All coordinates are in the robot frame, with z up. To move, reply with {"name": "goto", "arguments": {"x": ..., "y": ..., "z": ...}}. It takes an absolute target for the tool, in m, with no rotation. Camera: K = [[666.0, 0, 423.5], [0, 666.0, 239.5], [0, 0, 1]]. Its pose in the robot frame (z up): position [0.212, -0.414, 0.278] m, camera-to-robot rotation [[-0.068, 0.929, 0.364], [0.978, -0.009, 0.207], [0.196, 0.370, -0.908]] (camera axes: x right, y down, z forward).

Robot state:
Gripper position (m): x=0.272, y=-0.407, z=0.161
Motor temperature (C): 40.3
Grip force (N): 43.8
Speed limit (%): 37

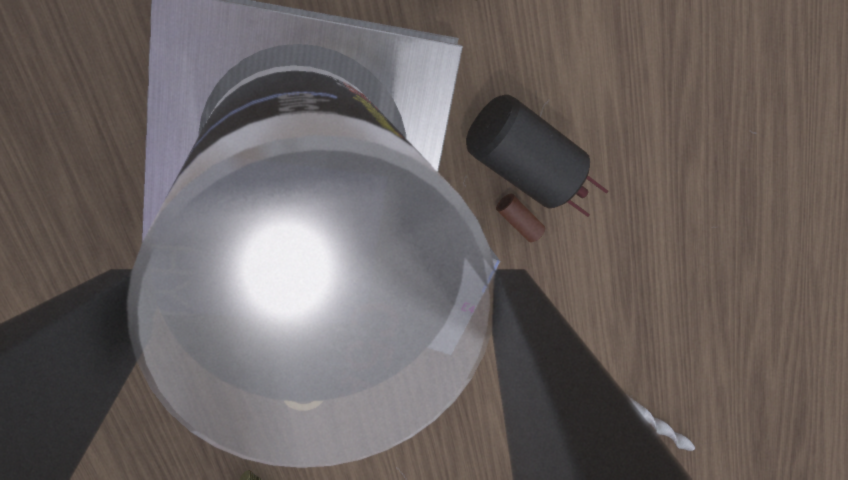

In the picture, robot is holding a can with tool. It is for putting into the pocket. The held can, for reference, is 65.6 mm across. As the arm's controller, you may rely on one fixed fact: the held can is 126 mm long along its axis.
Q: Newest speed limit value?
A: 37%
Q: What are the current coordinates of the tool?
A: x=0.272, y=-0.407, z=0.161
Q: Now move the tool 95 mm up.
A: {"name": "goto", "arguments": {"x": 0.272, "y": -0.407, "z": 0.256}}
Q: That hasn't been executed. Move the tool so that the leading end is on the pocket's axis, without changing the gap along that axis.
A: {"name": "goto", "arguments": {"x": 0.270, "y": -0.406, "z": 0.161}}
